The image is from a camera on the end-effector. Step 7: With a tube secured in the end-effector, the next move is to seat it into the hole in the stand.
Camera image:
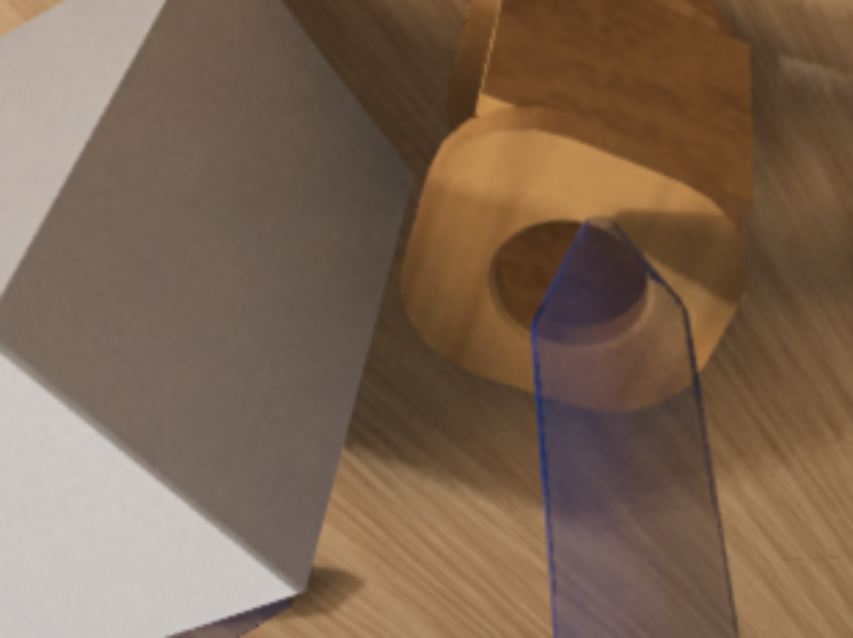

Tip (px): [599, 229]
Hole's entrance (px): [572, 290]
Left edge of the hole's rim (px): [494, 278]
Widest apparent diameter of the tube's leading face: 38 px
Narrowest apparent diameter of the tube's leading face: 29 px
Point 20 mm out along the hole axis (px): [560, 388]
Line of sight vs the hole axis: 39 degrees
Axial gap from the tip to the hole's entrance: 2.5 mm
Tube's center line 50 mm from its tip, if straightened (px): [571, 517]
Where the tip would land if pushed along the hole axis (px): [600, 218]
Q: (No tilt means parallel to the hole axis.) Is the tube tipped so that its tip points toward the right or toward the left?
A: Its tip points toward the left.
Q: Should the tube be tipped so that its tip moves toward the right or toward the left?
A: Its tip should move toward the right.
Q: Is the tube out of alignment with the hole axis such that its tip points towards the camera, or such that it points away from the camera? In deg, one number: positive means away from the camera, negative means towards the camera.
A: -6
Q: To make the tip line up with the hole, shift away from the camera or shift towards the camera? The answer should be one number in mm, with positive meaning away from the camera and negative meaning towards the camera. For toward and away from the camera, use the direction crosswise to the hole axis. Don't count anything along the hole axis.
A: 12.3
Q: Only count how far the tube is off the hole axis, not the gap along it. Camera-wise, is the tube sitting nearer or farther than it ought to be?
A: nearer
